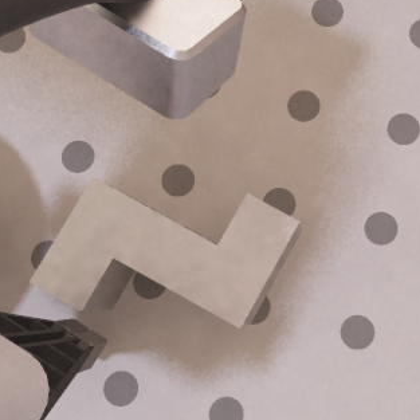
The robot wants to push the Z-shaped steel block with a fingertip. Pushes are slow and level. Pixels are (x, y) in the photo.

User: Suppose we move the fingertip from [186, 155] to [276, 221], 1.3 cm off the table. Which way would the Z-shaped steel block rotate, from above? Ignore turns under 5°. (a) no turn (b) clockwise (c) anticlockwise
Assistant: b
